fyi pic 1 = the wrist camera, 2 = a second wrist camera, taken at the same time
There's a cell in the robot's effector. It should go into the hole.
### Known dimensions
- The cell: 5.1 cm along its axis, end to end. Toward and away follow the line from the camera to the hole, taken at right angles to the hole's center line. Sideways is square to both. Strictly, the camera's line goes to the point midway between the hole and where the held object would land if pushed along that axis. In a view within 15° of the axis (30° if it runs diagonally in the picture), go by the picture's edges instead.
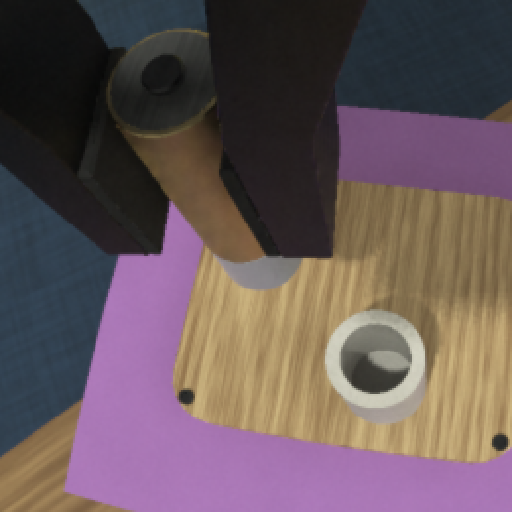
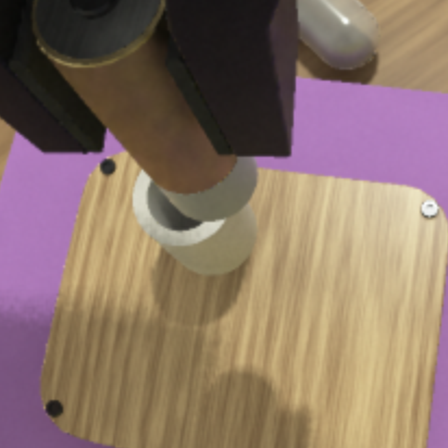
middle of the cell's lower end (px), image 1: (263, 250)
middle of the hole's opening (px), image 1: (375, 358)
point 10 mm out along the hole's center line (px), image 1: (371, 347)
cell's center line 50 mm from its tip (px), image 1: (165, 78)
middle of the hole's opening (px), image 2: (182, 194)
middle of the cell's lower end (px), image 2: (212, 176)
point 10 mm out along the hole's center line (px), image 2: (168, 178)
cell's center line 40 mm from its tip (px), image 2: (128, 48)
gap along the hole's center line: 38.7 mm
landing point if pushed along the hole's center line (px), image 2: (256, 241)
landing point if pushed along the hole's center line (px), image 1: (302, 315)
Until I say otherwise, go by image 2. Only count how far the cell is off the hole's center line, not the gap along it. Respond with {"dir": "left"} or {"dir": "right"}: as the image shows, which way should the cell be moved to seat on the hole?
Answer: {"dir": "left"}
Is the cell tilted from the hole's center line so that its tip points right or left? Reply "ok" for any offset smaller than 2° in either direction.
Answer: ok
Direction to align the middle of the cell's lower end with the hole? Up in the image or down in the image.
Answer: up
